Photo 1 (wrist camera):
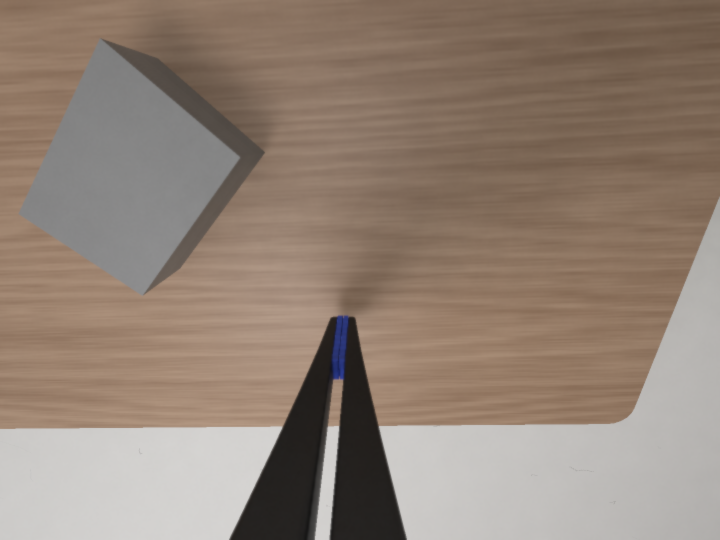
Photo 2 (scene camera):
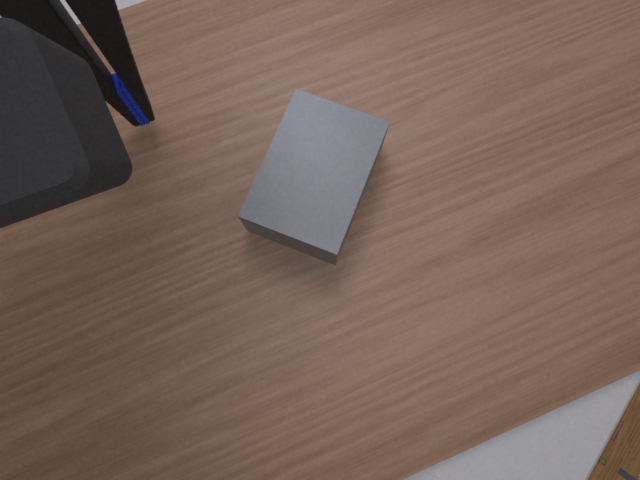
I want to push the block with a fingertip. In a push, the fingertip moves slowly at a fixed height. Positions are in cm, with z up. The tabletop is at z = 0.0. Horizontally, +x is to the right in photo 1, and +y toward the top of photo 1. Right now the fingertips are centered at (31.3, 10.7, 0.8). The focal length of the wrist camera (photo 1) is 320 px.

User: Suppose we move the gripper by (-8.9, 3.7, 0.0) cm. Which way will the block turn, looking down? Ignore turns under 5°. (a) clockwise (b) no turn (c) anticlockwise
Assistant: a

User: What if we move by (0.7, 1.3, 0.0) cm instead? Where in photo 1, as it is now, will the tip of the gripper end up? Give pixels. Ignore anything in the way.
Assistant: (359, 296)
